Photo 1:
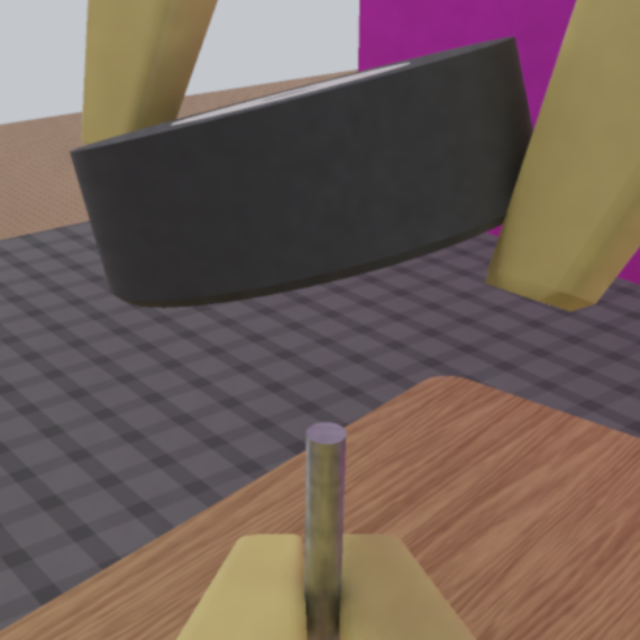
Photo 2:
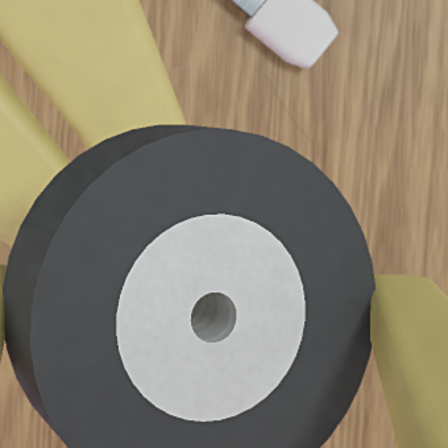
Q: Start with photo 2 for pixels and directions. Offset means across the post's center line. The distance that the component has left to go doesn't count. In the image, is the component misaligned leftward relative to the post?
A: No
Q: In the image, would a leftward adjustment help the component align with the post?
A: Yes
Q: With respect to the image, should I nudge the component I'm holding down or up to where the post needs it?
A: up
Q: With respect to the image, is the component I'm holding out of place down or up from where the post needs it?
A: down
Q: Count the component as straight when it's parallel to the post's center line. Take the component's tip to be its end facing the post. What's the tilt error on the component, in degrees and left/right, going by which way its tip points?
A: 19.3° left
